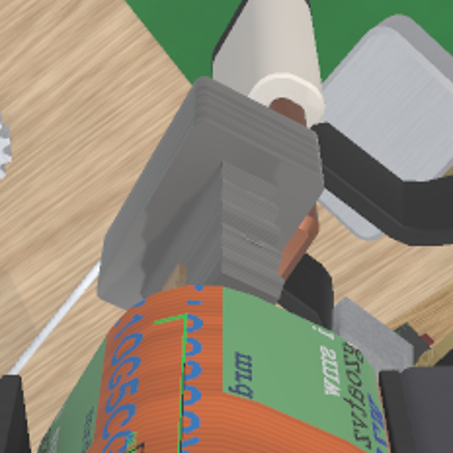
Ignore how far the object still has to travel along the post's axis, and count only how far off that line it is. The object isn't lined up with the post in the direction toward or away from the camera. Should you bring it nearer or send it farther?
Farther

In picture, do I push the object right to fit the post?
Yes

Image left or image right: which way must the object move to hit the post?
Image right

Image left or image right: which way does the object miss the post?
Image left
